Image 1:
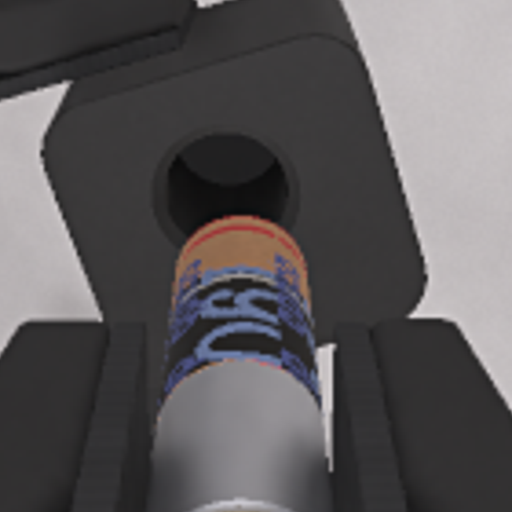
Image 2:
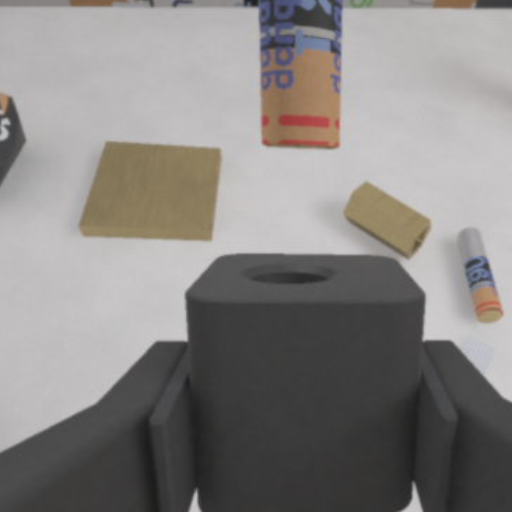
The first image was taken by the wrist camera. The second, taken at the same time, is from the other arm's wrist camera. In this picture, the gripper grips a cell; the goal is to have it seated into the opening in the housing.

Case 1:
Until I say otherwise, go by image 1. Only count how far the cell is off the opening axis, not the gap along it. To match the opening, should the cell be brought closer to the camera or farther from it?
Closer

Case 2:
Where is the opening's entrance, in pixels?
(226, 196)

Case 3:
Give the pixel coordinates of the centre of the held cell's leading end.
(241, 275)

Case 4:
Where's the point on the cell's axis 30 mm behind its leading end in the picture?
(240, 458)

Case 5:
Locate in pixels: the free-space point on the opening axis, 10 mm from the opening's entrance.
(224, 232)

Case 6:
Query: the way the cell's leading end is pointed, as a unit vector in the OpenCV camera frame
[-0.08, -0.34, 0.94]

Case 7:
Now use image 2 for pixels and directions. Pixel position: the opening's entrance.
(289, 272)

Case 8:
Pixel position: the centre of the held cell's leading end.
(300, 148)

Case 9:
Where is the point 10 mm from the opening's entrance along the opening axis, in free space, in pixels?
(289, 201)

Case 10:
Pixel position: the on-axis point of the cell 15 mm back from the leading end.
(300, 25)

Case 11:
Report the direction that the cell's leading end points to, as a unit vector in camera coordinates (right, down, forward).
[-0.03, 0.96, 0.27]

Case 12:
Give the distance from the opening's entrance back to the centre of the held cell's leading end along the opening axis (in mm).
17.0 mm

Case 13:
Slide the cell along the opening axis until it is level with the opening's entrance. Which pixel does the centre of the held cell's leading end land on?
(300, 271)

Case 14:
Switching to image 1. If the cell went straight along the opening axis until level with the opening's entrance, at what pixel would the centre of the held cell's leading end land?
(241, 208)
